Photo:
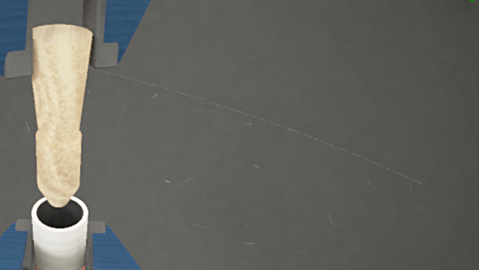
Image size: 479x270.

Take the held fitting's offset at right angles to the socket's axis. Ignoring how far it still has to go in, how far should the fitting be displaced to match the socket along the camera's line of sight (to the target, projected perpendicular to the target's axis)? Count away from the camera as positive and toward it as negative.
-2.9 mm
